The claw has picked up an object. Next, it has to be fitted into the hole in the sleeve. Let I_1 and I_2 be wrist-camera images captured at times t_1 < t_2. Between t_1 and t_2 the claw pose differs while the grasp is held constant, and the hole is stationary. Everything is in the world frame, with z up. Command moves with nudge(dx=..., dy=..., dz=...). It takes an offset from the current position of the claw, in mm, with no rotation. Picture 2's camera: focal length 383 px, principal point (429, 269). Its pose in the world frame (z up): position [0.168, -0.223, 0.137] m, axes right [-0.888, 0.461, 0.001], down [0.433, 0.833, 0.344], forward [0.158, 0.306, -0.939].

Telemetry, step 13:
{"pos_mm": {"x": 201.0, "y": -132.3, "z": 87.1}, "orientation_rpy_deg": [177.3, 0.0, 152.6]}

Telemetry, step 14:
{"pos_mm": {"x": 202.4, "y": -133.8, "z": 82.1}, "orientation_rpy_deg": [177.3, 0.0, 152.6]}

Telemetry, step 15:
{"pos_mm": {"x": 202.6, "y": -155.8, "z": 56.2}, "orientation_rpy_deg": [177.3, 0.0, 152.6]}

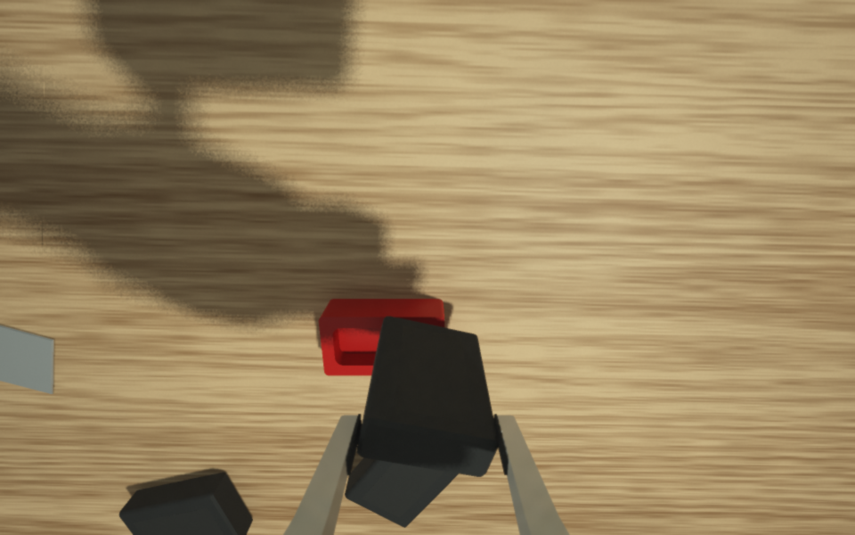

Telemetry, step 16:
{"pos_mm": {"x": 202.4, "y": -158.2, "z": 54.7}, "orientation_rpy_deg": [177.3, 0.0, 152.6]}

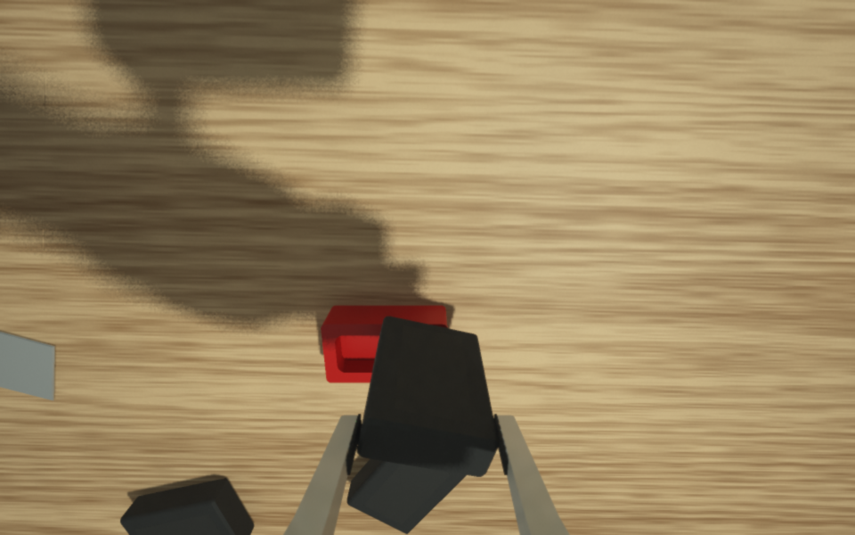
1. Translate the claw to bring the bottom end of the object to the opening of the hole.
nudge(dx=17.3, dy=-0.6, dz=-1.5)
